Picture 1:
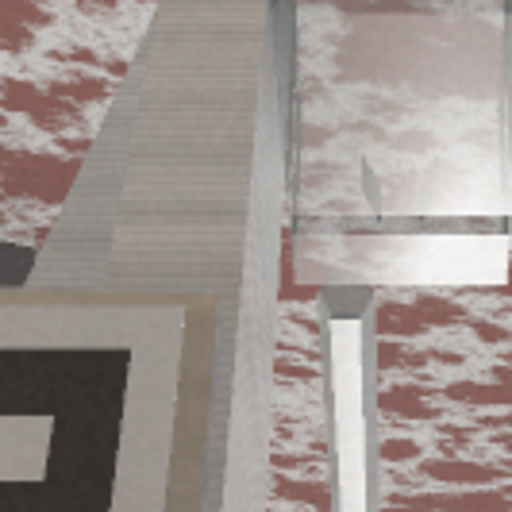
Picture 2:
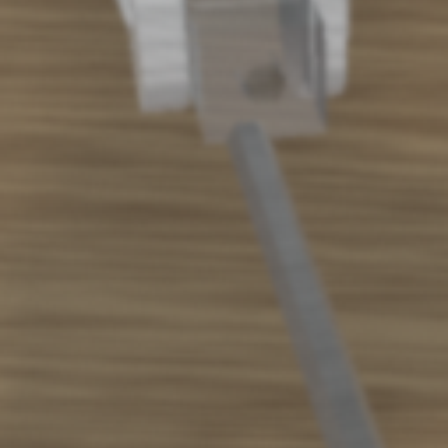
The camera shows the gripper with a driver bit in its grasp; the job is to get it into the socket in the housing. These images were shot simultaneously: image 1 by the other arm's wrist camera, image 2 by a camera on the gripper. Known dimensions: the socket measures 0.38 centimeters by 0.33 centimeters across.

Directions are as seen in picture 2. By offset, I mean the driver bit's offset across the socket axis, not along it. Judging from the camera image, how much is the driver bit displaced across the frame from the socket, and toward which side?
3 mm toward the left
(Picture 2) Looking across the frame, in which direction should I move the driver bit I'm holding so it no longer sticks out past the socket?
To the right.
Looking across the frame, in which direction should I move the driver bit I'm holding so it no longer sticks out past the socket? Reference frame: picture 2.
To the right.
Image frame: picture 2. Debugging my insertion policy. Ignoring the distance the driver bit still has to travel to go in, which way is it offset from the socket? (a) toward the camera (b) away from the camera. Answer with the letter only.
a
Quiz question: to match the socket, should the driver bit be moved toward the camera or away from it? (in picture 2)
Away from it
